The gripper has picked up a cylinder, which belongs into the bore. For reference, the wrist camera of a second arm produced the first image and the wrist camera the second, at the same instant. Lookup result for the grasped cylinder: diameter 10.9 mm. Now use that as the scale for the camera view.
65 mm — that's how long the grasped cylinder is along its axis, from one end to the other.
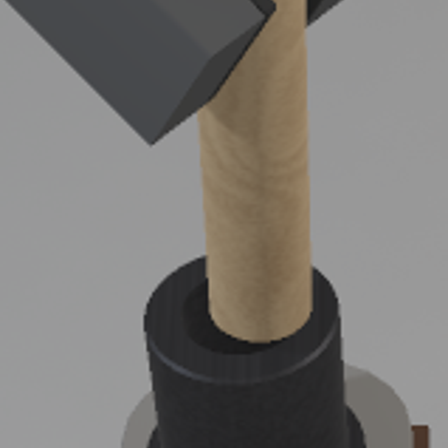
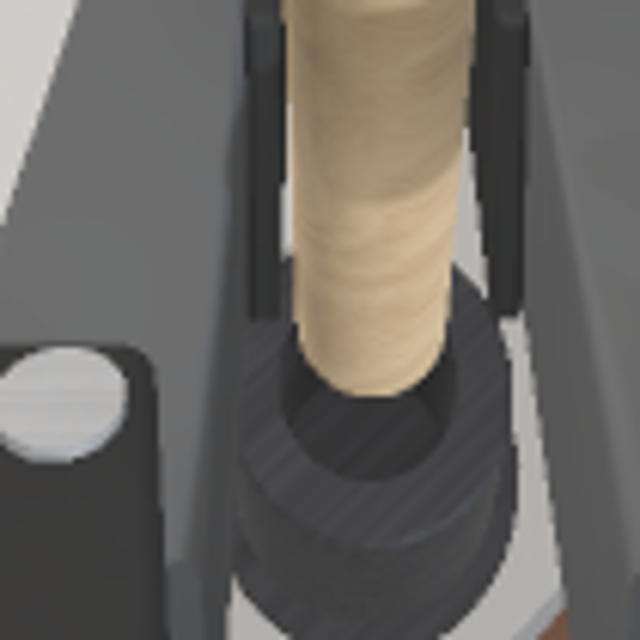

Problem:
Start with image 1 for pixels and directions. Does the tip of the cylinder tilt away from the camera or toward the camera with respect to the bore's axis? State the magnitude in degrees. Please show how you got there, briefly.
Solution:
Tip at [261, 309]
30 mm back along its center line: [251, 91]
If it were straight, that would be at [239, 86]
The difference has a component of 5.8 px toward the camera
At about 6.42 px/mm, that's 5.8 / 6.42 = 0.9 mm
Its top leans asin(0.9 / 30) = 2° that way, so its tip points away from the camera
Answer: Away, 2 degrees

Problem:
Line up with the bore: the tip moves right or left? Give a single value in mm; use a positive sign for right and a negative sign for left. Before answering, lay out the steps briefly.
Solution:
Tip at [261, 309], bore at [241, 312]
Gap along the axis ≈ 2.4 mm
Pushed straight in, it lands at [262, 325]
Its miss has a component of 19.6 px right
Scale that way ≈ 9.32 px/mm
Offset = 19.6 / 9.32 = 2.1 mm
Answer: -2.1

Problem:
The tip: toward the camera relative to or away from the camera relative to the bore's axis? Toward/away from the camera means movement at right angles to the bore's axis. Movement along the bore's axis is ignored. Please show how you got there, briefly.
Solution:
Image 1: tip at [261, 309], bore at [241, 312]
Image 2: tip at [371, 320], bore at [367, 379]
Let g be the gap along the axis, d the offset away from image 1's camera, and s the offset to the right in image 1
s ≈ 2.1 mm
In image 1 it looks 0.0 mm out along the axis: 0.73 g + 0.69 d = 0.0
In image 2 it looks 3.8 mm out along the axis: 0.28 g - 0.72 d + 0.63 s = 3.8
Solving: g = 2.4 mm, d = -2.5 mm
Answer: Toward

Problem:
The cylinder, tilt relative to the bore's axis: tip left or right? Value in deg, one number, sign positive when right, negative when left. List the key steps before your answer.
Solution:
Tip at [261, 309]
30 mm back along its center line: [251, 91]
If it were straight, that would be at [239, 86]
The difference has a component of 11.2 px right
At about 10.24 px/mm, that's 11.2 / 10.24 = 1.1 mm
Its top leans asin(1.1 / 30) = 2° that way, so its tip points left
Answer: -2
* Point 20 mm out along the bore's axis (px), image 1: [226, 169]
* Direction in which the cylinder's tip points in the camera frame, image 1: [-0.02, 0.69, 0.73]
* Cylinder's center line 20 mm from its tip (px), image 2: [374, 199]
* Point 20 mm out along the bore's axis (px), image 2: [372, 279]
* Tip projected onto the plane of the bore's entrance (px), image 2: [370, 331]

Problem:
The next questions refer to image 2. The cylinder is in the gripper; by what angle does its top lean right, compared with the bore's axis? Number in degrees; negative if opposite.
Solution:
0

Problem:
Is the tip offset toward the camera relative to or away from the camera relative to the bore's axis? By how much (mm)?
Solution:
Away, 3.2 mm
